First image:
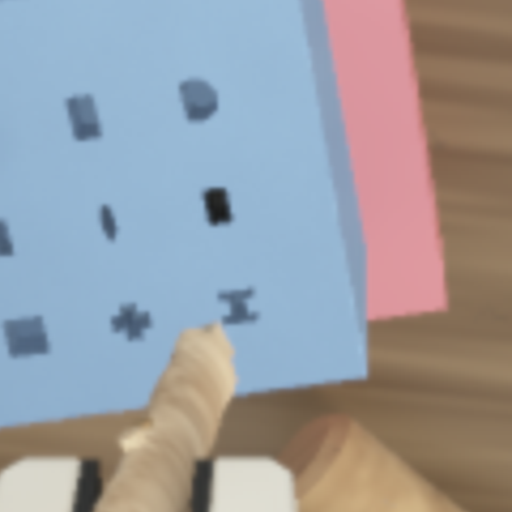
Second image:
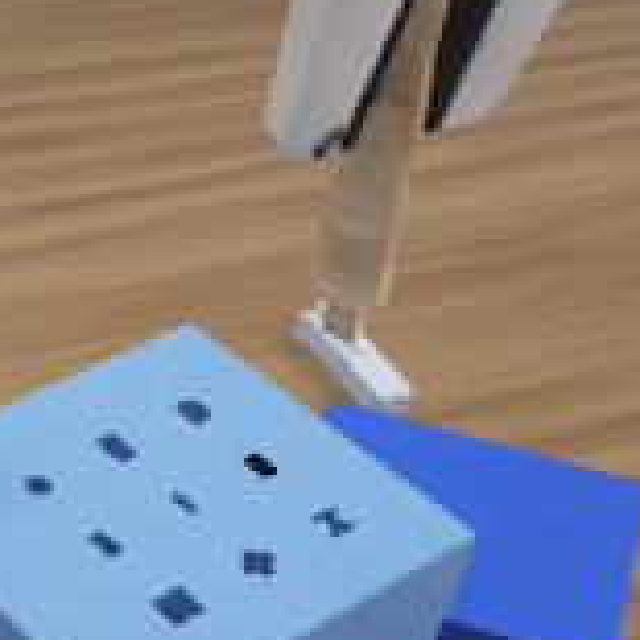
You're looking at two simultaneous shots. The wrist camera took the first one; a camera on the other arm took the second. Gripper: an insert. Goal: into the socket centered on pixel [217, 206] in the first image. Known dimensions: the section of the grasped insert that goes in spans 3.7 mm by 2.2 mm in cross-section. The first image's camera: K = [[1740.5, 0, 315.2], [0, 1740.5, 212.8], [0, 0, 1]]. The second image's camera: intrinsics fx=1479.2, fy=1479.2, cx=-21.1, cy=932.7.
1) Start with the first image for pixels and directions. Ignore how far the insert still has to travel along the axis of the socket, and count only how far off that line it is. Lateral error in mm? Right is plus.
2.5 mm
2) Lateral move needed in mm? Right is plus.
-2.5 mm
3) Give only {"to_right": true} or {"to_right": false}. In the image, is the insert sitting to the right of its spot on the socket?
{"to_right": true}
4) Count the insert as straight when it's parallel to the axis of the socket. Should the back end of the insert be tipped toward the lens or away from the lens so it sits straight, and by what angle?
Toward the lens, 2°
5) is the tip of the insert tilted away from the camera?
no
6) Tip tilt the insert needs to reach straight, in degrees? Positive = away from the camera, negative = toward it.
+2°
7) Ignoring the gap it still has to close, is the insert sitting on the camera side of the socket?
No
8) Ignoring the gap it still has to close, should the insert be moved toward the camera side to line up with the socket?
Yes
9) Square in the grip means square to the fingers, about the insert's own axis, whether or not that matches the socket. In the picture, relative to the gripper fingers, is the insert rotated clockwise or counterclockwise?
It's rotated counterclockwise.
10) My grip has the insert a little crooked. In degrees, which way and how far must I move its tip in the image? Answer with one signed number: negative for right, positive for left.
7°
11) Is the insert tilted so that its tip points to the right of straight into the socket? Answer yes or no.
yes
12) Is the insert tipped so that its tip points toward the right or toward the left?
Its tip points toward the right.
